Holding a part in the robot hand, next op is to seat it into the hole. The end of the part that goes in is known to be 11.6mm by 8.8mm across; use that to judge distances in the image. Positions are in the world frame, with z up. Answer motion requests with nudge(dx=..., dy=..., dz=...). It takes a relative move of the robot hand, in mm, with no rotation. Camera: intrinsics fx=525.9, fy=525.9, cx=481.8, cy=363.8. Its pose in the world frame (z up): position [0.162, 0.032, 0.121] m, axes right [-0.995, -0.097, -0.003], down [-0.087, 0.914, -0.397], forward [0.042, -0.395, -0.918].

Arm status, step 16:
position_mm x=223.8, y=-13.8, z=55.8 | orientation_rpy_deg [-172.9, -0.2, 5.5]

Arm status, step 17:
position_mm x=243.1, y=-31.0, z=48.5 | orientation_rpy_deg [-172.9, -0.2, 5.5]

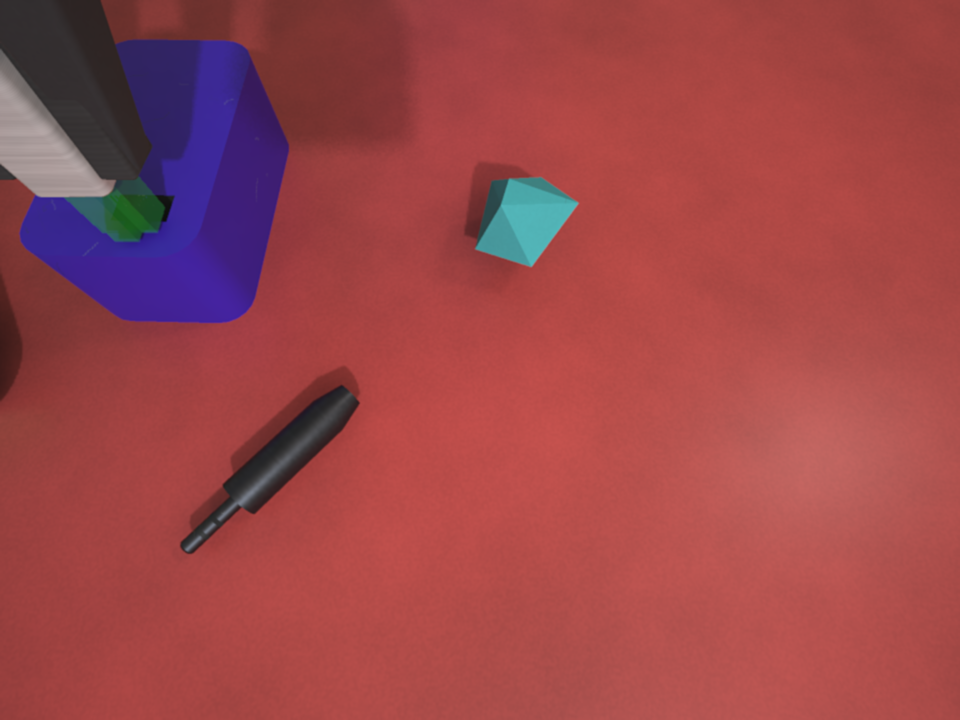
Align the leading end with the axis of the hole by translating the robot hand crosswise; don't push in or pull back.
nudge(dx=0.5, dy=-4.4, dz=0.0)

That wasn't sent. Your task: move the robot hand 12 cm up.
nudge(dx=0.0, dy=0.0, dz=120.0)

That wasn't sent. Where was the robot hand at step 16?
x=223.8, y=-13.8, z=55.8
